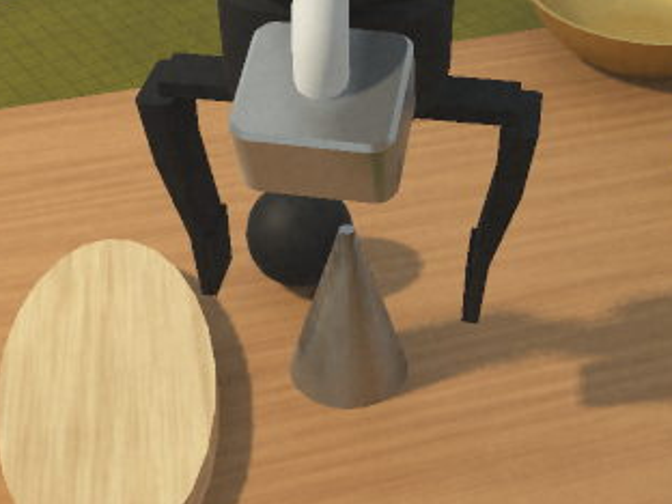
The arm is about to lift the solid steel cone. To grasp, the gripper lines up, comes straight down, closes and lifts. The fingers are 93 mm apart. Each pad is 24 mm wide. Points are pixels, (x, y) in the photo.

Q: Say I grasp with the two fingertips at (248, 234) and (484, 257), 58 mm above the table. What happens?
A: It's held firmly, and lifts cleanly.
